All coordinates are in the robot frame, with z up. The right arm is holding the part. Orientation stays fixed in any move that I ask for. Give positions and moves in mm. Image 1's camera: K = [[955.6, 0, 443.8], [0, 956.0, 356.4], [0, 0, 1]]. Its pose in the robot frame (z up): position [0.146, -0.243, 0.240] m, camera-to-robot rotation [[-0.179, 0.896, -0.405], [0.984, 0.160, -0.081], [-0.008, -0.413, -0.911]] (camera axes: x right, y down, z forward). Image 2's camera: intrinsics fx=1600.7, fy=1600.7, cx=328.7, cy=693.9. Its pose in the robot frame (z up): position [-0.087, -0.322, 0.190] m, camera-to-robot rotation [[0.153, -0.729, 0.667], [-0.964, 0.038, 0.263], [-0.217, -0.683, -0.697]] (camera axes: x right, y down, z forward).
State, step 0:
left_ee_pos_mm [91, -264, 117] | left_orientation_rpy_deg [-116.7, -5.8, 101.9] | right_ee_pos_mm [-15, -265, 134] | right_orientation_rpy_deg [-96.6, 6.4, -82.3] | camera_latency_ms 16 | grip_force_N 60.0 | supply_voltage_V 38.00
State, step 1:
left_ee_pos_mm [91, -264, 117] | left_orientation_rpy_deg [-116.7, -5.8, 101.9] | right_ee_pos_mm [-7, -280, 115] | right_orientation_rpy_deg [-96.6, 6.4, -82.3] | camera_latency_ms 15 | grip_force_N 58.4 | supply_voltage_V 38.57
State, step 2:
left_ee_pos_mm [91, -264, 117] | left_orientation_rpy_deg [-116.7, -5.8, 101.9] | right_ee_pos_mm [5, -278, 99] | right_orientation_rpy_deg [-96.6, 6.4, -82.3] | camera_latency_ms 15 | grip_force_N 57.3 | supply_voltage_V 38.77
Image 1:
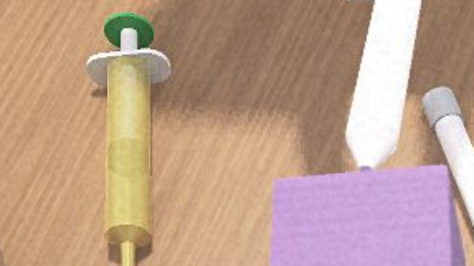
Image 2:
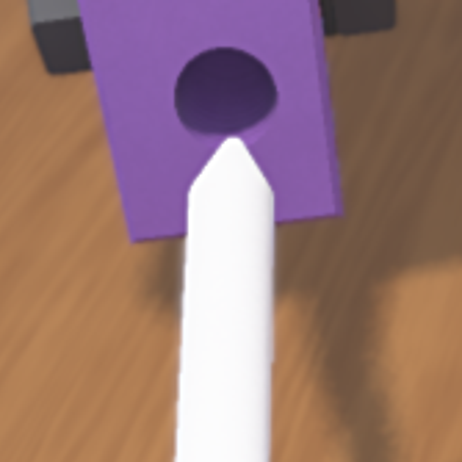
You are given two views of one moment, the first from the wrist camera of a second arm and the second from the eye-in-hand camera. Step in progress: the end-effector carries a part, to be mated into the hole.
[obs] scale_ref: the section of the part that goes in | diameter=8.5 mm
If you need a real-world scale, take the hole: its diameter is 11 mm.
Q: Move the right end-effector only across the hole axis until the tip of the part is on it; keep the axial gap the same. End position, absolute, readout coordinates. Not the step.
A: [5, -278, 100]
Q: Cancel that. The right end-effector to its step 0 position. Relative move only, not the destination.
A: [-20, 13, 35]
